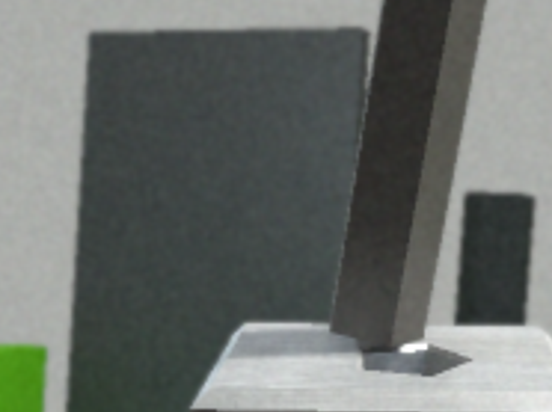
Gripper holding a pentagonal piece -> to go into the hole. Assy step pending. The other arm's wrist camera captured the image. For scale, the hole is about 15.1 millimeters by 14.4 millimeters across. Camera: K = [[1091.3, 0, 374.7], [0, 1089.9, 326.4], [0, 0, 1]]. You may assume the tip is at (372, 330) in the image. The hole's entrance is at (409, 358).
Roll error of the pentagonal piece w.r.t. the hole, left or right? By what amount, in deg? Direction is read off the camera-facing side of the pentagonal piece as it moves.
right, 3°
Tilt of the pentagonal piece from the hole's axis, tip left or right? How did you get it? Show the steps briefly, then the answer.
Tip at (372, 330)
30 mm back along its center line: (407, 124)
If it were straight, that would be at (373, 121)
The difference has a component of 34.1 px right
At about 7.22 px/mm, that's 34.1 / 7.22 = 4.7 mm
Its back end leans asin(4.7 / 30) = 9° that way, so its tip points left
=> left
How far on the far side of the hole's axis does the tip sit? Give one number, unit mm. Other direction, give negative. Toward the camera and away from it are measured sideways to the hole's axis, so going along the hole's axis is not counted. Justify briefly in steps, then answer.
Tip at (372, 330), hole at (409, 358)
Gap along the axis ≈ 1.3 mm
Pushed straight in, it lands at (371, 339)
Its miss has a component of 19.0 px away from the camera
Scale that way ≈ 1.85 px/mm
Offset = 19.0 / 1.85 = 10.3 mm
=> 10.3
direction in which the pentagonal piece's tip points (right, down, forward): [-0.17, 0.95, 0.26]
